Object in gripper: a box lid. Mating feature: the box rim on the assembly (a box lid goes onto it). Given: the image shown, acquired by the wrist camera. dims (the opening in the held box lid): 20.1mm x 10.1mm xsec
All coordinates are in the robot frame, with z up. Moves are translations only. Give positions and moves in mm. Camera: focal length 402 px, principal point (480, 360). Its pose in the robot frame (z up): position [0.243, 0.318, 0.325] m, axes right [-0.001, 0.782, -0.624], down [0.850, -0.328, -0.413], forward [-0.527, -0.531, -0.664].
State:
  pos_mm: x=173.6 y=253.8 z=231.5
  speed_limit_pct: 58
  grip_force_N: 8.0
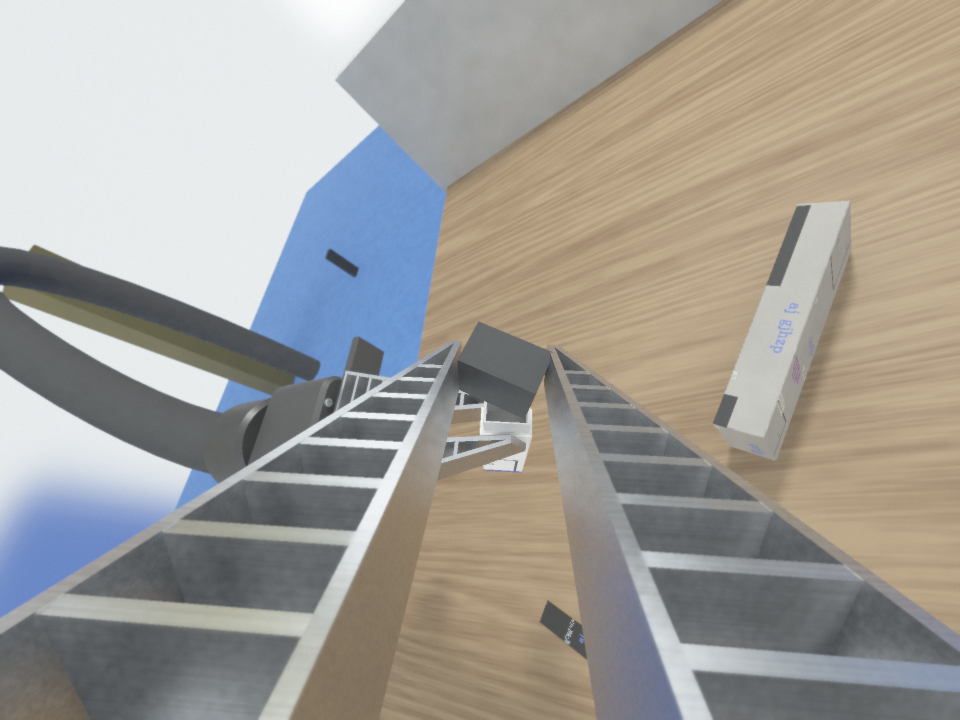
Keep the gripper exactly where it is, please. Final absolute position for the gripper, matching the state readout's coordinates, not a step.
x=173.6 y=253.8 z=231.5
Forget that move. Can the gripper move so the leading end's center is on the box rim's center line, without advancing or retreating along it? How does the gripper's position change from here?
x=-1.0 y=2.9 z=-2.0
